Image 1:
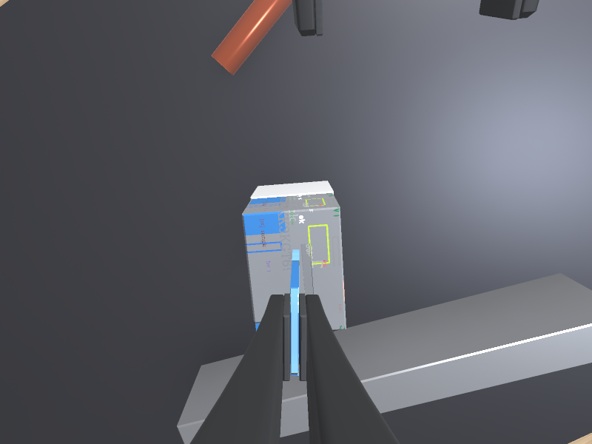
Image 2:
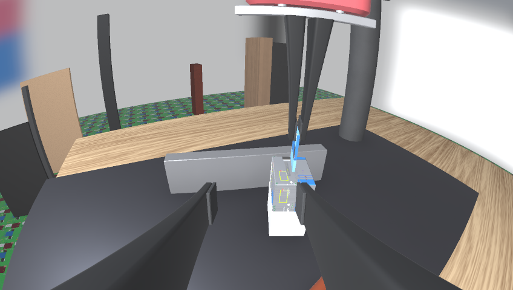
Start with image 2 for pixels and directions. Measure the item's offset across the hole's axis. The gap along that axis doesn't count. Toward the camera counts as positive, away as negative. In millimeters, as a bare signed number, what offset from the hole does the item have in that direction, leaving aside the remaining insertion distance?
-1
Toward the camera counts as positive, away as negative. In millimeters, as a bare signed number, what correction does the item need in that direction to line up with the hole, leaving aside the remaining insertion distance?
1
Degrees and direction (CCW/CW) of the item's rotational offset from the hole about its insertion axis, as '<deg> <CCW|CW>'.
4 CW
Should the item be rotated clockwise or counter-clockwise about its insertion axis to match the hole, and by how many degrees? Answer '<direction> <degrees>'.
counter-clockwise 4
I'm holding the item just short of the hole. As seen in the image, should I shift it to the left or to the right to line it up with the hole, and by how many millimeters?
To the left, 4 mm
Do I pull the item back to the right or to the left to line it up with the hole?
left
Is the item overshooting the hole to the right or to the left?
right
